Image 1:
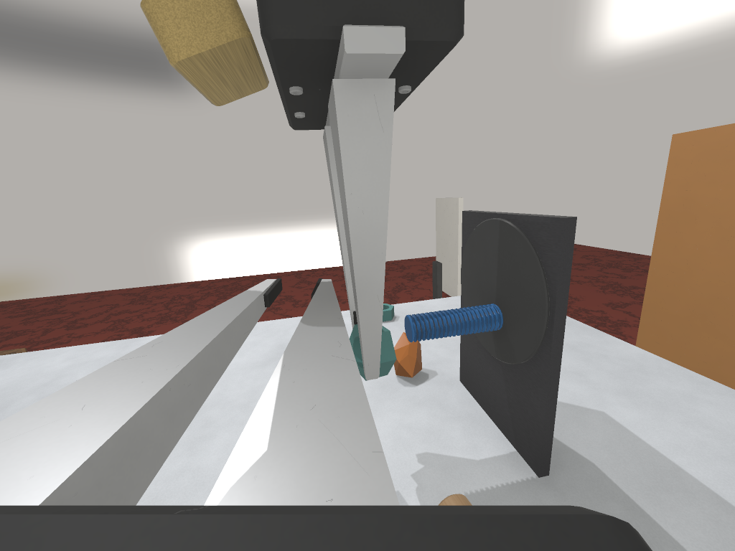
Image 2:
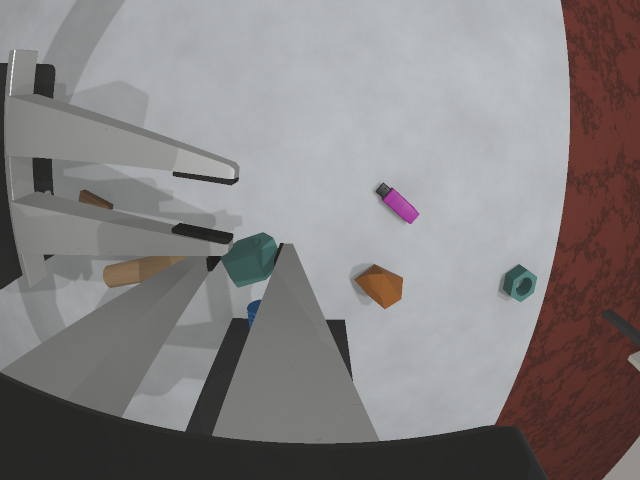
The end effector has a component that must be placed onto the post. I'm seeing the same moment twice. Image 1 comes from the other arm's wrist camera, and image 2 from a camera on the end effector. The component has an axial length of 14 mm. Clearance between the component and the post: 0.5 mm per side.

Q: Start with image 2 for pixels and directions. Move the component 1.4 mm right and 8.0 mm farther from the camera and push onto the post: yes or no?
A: No. That move goes the wrong way. Swing the component's rear end 19° right, pivoting on its leading end. Move the component 1.4 mm right and 8.0 mm closer to the camera. Then slide it straight on.

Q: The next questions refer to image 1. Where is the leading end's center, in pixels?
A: (382, 347)

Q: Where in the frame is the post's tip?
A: (408, 328)

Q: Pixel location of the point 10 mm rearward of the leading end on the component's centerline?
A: (366, 350)

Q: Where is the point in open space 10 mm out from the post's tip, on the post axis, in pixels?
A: (390, 331)

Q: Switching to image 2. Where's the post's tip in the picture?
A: (262, 306)

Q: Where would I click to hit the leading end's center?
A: (256, 270)

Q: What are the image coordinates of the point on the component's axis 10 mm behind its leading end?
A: (248, 253)

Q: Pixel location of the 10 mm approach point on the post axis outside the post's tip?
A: (260, 288)

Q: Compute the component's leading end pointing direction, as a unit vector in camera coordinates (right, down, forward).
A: [0.31, 0.86, 0.39]

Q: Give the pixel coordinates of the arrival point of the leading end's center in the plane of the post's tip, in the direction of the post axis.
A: (258, 298)

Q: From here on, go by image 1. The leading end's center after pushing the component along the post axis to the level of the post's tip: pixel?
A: (410, 343)
